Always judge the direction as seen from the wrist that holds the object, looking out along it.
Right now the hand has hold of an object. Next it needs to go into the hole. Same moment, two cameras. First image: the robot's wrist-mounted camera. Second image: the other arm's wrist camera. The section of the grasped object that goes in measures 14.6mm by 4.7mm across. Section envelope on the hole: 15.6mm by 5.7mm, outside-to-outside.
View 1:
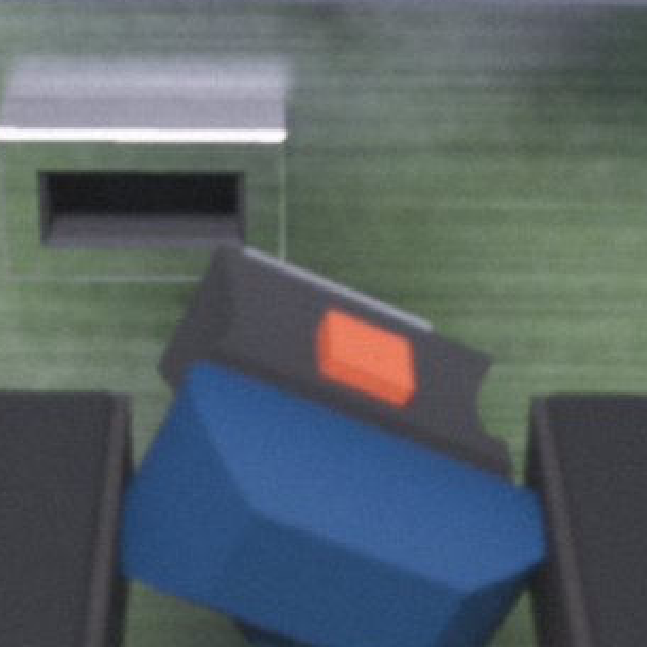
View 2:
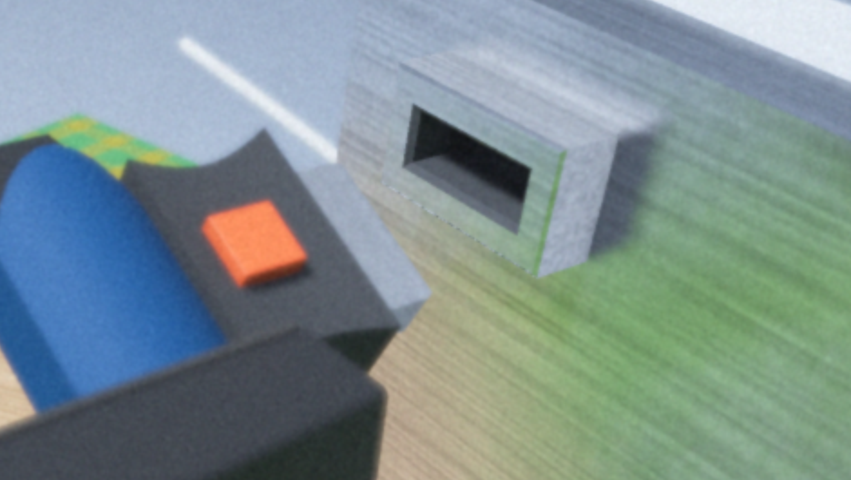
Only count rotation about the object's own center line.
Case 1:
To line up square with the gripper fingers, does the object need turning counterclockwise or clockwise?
counterclockwise
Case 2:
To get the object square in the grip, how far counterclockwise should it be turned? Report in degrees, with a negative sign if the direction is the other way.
+25
